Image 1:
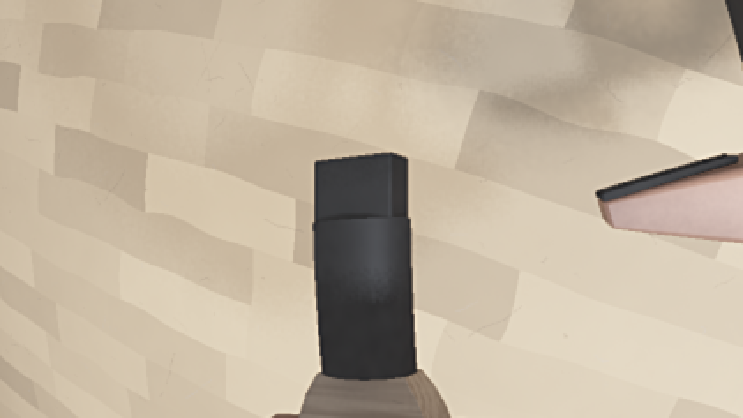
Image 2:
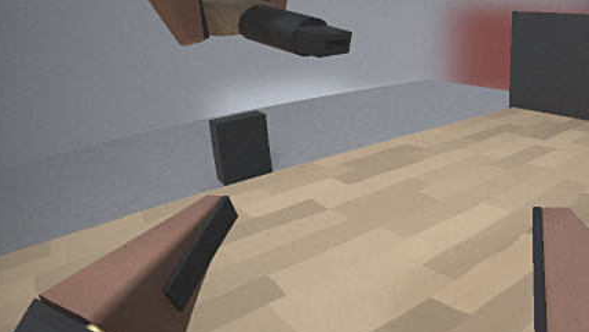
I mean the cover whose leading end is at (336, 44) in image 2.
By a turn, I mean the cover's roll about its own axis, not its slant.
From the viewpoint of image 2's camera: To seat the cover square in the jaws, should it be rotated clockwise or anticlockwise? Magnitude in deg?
Anticlockwise, 6 degrees

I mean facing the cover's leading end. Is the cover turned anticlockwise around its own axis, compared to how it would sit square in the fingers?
No

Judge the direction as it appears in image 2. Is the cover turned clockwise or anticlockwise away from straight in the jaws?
Clockwise
